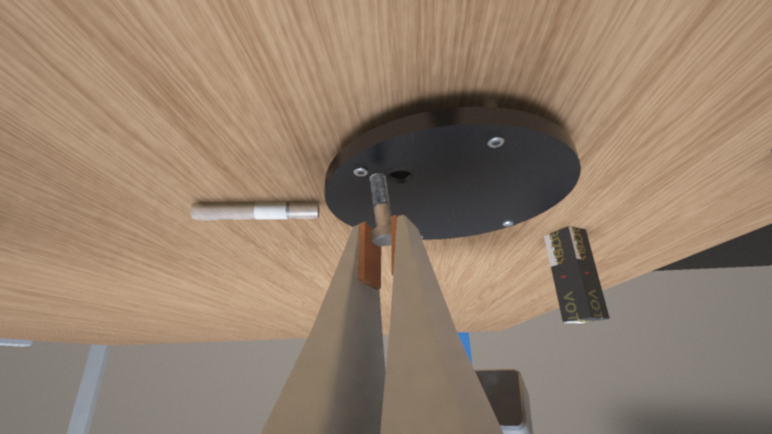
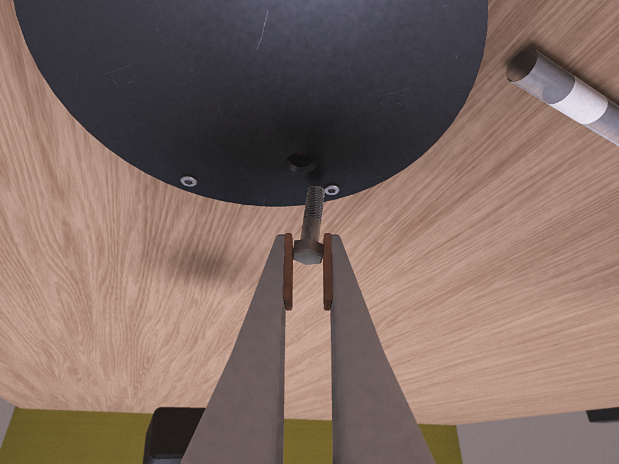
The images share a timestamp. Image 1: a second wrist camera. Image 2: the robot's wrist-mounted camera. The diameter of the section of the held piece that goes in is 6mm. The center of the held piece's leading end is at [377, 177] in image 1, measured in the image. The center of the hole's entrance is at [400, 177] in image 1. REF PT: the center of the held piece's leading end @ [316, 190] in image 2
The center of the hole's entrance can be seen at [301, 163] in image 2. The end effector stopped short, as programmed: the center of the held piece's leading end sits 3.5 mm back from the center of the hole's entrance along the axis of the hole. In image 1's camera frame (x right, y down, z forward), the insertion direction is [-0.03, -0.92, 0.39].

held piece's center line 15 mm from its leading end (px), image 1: [382, 213]
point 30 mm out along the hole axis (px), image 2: [300, 245]
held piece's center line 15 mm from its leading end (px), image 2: [311, 228]
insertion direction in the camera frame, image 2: [0.00, -0.86, 0.51]
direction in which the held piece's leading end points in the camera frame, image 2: [0.12, -0.86, 0.50]
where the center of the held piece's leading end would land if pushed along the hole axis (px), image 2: [316, 182]
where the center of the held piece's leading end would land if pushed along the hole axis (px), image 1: [377, 168]
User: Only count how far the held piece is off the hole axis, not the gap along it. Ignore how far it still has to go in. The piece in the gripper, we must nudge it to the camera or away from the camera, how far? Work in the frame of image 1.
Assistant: Away from the camera, 7.0 mm.
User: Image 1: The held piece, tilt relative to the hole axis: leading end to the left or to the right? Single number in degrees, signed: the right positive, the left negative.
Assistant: -6.1
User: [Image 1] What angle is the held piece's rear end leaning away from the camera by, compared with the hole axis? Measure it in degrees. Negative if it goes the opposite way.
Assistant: -2.8
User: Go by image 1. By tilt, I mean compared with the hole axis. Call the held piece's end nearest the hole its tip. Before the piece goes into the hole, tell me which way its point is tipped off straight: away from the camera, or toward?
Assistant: Away
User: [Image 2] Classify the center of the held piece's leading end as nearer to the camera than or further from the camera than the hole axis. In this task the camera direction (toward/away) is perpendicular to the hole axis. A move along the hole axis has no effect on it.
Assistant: further
